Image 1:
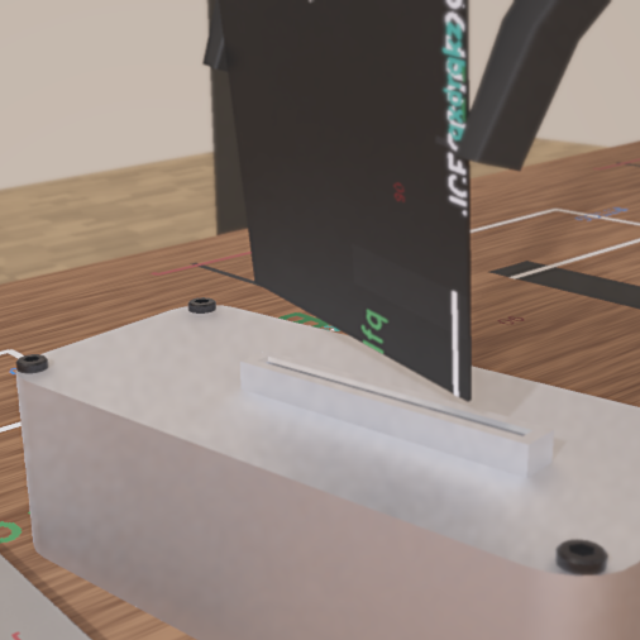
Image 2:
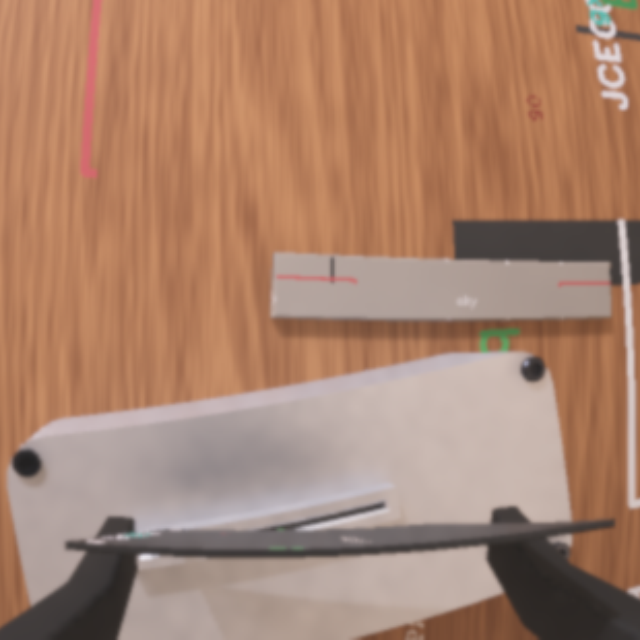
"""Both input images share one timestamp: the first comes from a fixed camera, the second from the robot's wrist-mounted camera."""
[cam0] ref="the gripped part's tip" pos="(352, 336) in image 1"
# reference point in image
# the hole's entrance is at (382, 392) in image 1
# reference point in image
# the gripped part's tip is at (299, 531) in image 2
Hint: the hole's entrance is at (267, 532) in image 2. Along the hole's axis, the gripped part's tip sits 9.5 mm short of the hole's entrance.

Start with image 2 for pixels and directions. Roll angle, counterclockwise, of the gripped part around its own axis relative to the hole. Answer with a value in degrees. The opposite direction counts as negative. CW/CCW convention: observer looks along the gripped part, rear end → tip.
-10
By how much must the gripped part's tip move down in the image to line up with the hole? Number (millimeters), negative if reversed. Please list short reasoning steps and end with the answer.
Tip at (299, 531), hole at (267, 532)
Gap along the axis ≈ 9.5 mm
Pushed straight in, it lands at (290, 521)
Its miss has a component of 9.3 px up in the image
Scale that way ≈ 4.28 px/mm
Offset = 9.3 / 4.28 = 2.2 mm
=> 2.2
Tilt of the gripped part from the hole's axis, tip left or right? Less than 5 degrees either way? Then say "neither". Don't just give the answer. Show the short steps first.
Tip at (299, 531)
50 mm back along its center line: (320, 539)
If it were straight, that would be at (375, 610)
The difference has a component of 52.9 px left
At about 6.87 px/mm, that's 52.9 / 6.87 = 7.7 mm
Its rear end leans asin(7.7 / 50) = 9° that way, so its tip points right
=> Right
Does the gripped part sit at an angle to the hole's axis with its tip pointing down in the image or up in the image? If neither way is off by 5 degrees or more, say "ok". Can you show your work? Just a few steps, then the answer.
Tip at (299, 531)
50 mm back along its center line: (320, 539)
If it were straight, that would be at (375, 610)
The difference has a component of 72.3 px up in the image
At about 6.41 px/mm, that's 72.3 / 6.41 = 11.3 mm
Its rear end leans asin(11.3 / 50) = 13° that way, so its tip points down in the image
=> Down
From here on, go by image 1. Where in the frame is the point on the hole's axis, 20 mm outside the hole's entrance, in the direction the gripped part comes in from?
(383, 282)
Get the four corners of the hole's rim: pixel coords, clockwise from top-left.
(264, 361), (270, 358), (523, 429), (517, 432)
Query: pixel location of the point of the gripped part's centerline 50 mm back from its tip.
(332, 64)
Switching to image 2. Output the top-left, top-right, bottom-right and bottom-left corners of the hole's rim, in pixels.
(143, 548), (383, 502), (384, 509), (145, 555)
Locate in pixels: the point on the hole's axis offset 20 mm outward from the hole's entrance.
(285, 556)
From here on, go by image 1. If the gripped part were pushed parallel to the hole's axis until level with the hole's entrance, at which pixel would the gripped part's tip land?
(353, 387)
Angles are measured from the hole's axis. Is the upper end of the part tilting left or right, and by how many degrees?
Left, 3 degrees
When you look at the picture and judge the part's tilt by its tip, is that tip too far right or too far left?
The tip is too far right.
